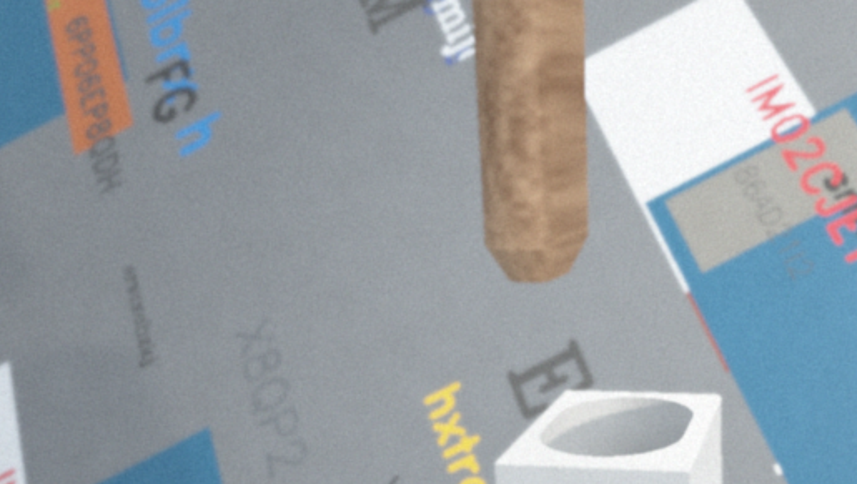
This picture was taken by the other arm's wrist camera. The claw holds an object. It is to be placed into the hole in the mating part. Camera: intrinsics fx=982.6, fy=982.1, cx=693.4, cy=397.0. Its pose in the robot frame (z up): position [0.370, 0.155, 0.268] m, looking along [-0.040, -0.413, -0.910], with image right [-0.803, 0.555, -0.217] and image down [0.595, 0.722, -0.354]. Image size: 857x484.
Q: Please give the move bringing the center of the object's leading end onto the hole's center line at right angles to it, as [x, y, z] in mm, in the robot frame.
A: [-6.4, 5.7, -0.4]

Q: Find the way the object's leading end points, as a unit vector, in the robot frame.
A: [0.56, 0.54, -0.62]

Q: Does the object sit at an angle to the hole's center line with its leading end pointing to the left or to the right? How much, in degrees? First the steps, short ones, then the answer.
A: Leading end at (539, 274)
20 mm back along its center line: (532, 84)
If it were straight, that would be at (529, 84)
The difference has a component of 3.9 px to the right
At about 9.69 px/mm, that's 3.9 / 9.69 = 0.4 mm
Its rear end leans asin(0.4 / 20) = 1° that way, so its leading end points to the left
Answer: left, 1°

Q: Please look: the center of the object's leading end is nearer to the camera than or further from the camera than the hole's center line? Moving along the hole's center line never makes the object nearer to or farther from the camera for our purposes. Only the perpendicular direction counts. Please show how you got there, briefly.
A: Leading end at (539, 274), hole at (619, 423)
Gap along the axis ≈ 16.8 mm
Pushed straight in, it lands at (547, 420)
Its miss has a component of 7.2 px further from the camera
Scale that way ≈ 2.58 px/mm
Offset = 7.2 / 2.58 = 2.8 mm
Answer: further

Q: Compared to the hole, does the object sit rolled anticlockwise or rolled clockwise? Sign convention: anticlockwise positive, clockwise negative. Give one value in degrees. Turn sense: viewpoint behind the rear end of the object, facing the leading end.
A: -8

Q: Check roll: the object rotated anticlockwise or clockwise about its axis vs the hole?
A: clockwise

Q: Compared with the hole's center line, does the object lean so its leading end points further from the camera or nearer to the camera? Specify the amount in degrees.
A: further, 3°

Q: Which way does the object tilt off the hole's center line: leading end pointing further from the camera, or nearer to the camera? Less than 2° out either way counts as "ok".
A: further
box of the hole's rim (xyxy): [540, 396, 693, 457]
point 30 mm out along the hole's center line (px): (610, 151)
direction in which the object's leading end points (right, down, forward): [-0.02, 0.95, 0.32]
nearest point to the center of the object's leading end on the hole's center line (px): (614, 276)
